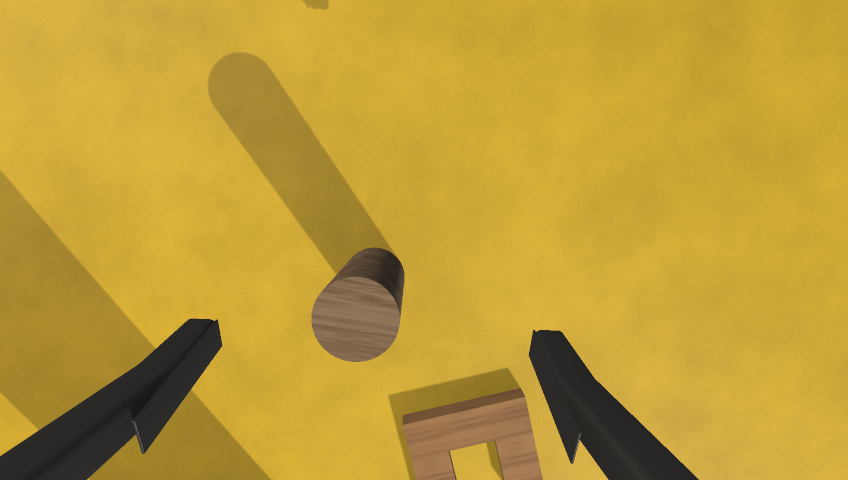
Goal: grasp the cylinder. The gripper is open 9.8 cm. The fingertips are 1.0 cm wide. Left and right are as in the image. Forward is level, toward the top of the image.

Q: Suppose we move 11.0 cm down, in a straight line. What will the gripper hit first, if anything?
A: The table

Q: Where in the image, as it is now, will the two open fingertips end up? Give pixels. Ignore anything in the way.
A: (310, 265) and (477, 271)

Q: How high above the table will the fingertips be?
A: -0.4 cm

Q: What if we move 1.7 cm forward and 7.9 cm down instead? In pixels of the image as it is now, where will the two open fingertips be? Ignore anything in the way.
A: (293, 243) and (487, 251)

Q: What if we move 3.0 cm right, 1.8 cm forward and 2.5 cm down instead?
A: (331, 261) and (592, 270)

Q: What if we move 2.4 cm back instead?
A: (225, 404) and (528, 412)
